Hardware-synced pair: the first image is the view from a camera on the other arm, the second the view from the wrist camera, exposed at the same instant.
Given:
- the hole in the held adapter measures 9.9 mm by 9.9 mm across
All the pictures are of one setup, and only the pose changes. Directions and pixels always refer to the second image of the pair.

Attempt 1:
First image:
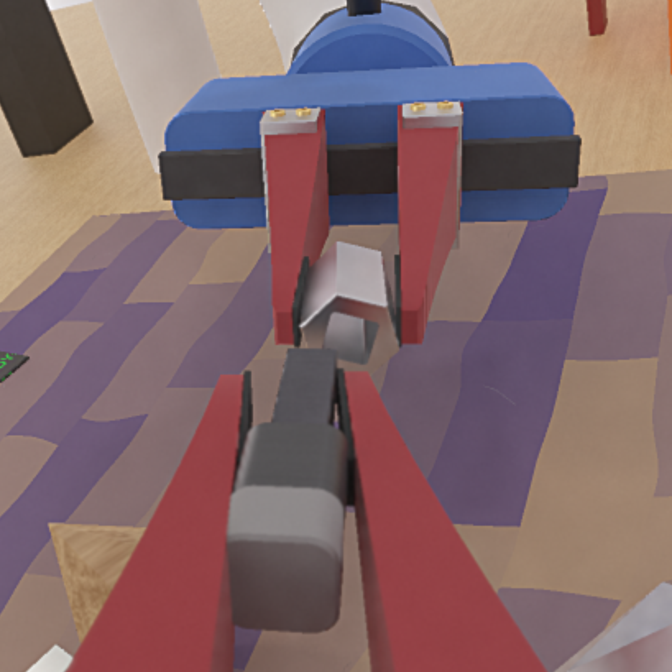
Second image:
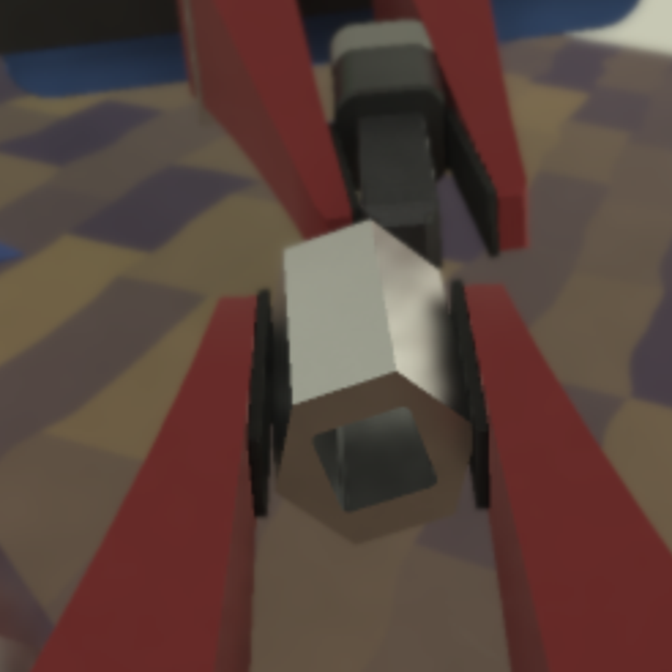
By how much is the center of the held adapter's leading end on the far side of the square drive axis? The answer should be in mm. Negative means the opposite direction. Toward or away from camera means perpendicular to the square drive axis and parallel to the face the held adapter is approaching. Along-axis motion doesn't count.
0.1
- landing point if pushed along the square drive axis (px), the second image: (350, 250)
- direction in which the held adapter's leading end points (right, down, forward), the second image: [0.00, -0.47, 0.88]

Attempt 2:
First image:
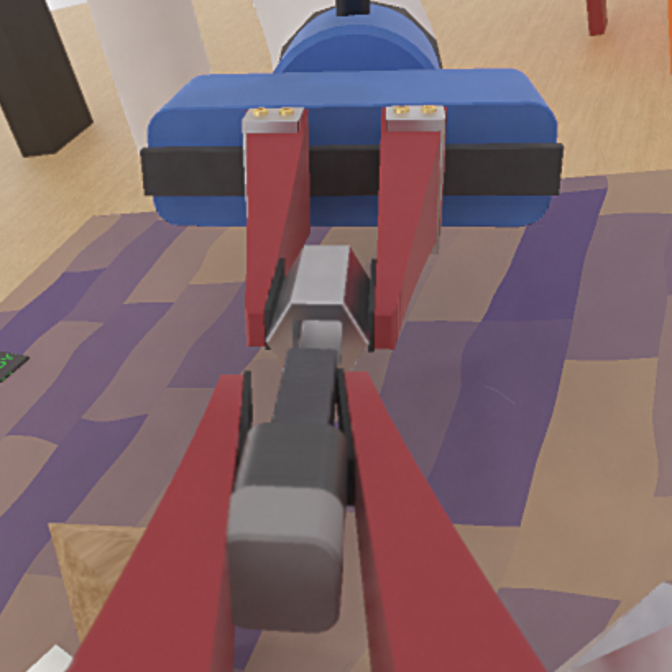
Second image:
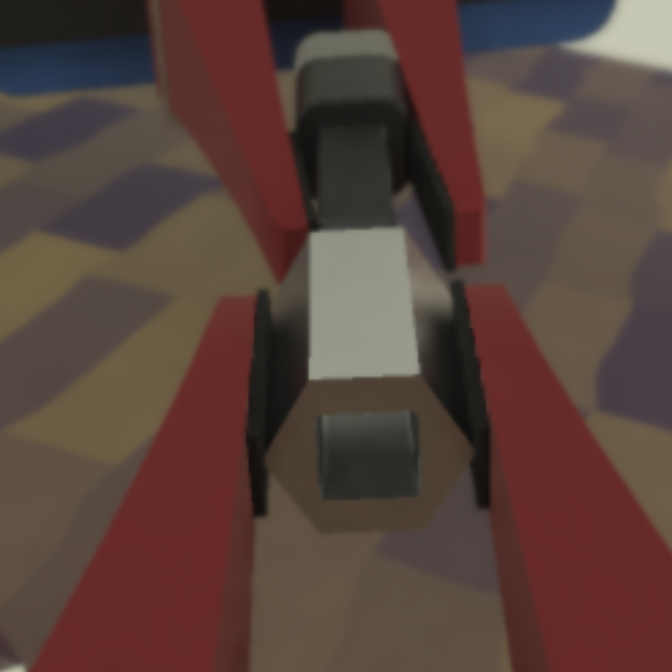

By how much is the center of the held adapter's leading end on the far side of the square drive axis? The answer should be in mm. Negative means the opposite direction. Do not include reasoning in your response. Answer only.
0.0
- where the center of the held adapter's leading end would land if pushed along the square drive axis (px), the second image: (358, 259)
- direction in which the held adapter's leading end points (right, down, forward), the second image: [0.05, -0.45, 0.89]

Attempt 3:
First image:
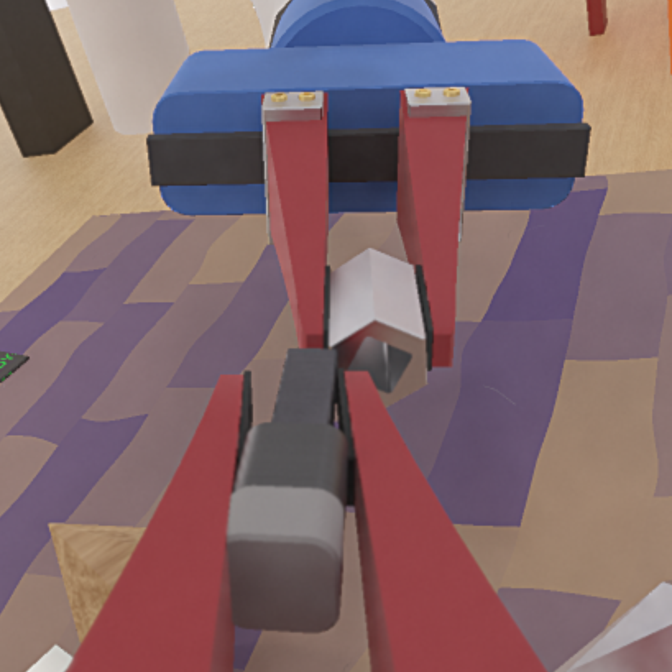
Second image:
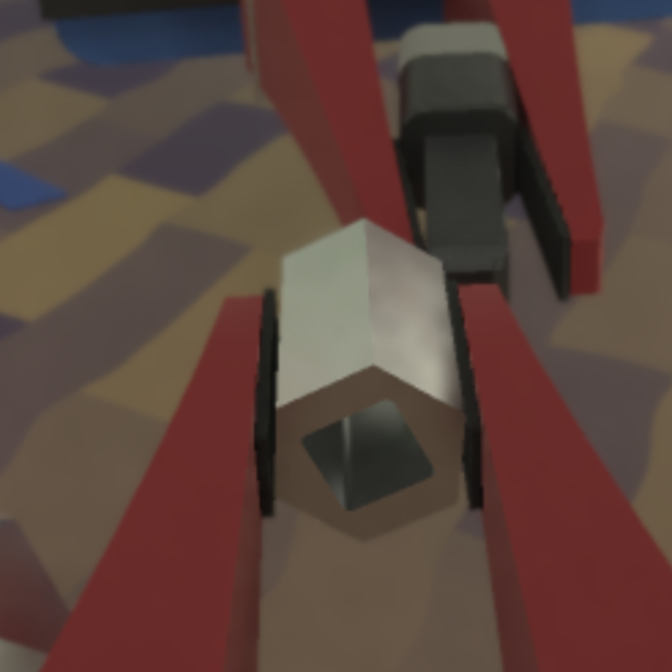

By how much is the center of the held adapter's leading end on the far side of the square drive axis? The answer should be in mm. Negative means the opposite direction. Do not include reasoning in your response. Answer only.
0.2
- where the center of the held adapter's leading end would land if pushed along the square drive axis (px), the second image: (360, 294)
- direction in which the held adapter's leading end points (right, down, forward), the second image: [0.05, -0.45, 0.89]

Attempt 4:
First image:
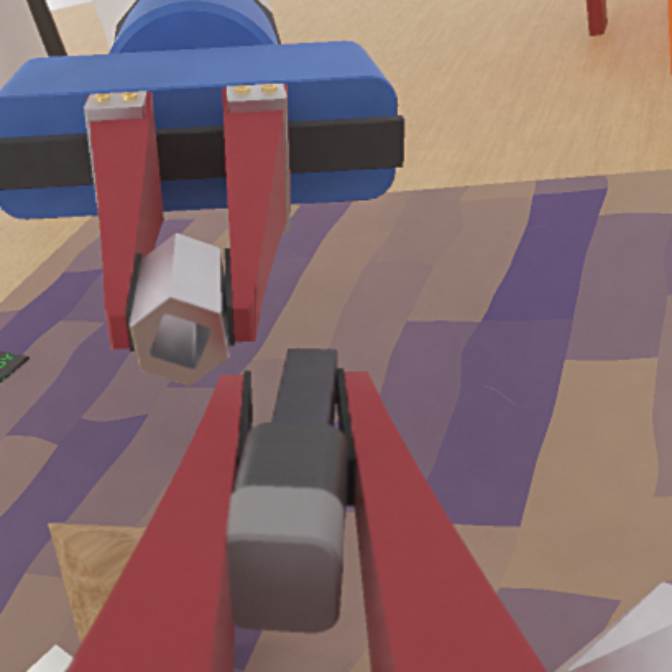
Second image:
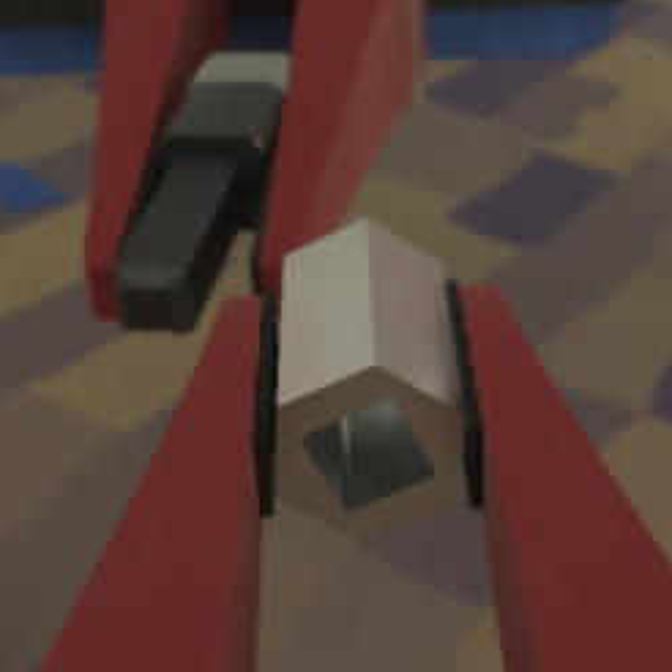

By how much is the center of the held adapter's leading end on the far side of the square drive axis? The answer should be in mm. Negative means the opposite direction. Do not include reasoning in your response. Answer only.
-13.5
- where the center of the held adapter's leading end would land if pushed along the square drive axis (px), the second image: (362, 290)
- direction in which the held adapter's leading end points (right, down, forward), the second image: [0.05, -0.45, 0.89]
